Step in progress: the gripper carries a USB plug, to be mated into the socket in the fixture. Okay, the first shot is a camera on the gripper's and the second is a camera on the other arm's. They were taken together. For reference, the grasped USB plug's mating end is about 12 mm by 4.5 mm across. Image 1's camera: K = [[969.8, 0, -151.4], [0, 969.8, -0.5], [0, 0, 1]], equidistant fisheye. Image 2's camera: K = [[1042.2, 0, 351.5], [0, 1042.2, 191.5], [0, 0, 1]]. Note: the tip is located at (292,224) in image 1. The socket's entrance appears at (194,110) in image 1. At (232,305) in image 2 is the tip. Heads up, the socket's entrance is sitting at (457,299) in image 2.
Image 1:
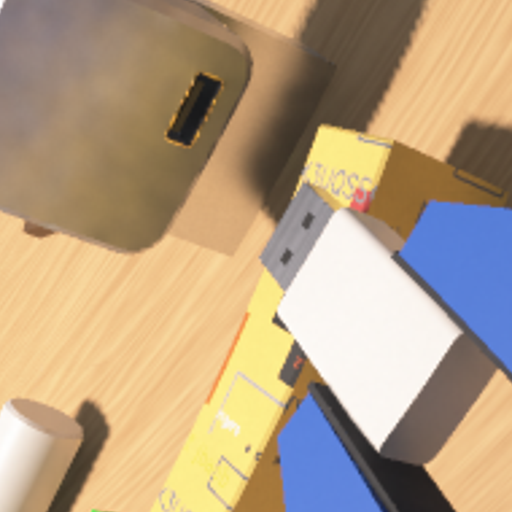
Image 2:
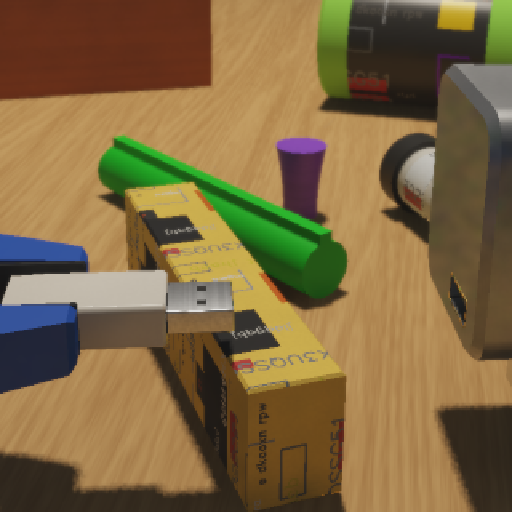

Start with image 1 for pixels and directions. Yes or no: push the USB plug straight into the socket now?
Yes. It's lined up and straight, so slide it straight in.
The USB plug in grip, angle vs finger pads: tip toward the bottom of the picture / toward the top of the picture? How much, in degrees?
0.0°
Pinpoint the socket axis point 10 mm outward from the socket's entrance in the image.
(213,132)
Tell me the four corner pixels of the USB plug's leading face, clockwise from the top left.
(302,179), (328,190), (282,267), (256,258)
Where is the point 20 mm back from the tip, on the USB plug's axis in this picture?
(359,301)
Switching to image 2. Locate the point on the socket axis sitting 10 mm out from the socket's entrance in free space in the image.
(405,301)
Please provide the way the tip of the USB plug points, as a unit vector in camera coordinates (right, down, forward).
[0.99, -0.02, 0.15]
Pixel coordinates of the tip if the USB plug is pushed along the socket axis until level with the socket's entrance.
(457,299)
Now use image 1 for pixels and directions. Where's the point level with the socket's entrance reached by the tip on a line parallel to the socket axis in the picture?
(194,109)
